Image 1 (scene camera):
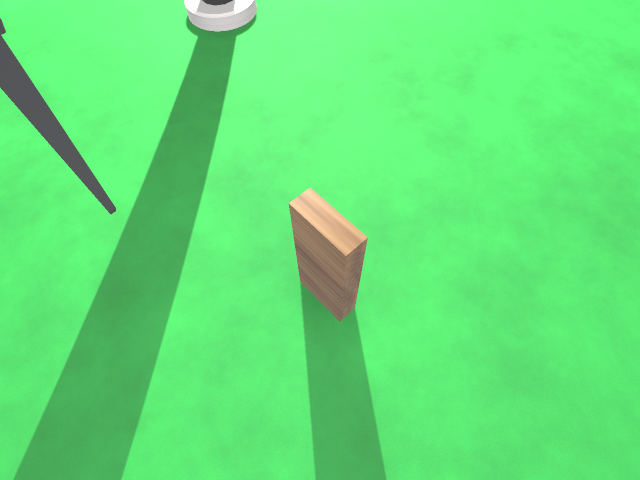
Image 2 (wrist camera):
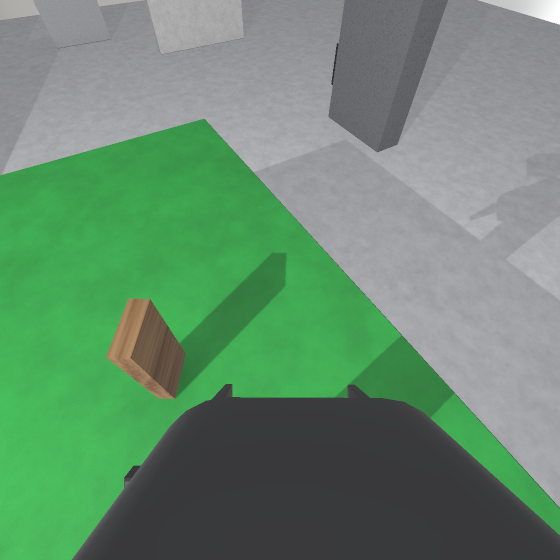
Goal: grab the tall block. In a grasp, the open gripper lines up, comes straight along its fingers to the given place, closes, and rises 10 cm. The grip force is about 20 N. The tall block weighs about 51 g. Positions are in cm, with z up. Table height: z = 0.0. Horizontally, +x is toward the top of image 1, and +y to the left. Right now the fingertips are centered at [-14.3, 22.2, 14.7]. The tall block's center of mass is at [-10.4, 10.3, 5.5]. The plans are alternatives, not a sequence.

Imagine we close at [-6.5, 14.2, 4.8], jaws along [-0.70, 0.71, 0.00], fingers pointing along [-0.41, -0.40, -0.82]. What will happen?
The fingers miss it, and close on air.

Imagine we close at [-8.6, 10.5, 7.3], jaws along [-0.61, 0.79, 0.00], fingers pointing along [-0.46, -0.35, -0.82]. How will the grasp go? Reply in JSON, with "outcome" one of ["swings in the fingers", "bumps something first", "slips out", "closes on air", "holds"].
{"outcome": "holds"}

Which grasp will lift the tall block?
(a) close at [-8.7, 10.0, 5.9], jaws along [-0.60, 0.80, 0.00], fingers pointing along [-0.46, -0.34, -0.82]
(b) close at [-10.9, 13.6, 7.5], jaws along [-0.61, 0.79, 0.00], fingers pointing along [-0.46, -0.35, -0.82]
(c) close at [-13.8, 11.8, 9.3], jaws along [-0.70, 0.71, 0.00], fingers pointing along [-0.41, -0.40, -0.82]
(a)
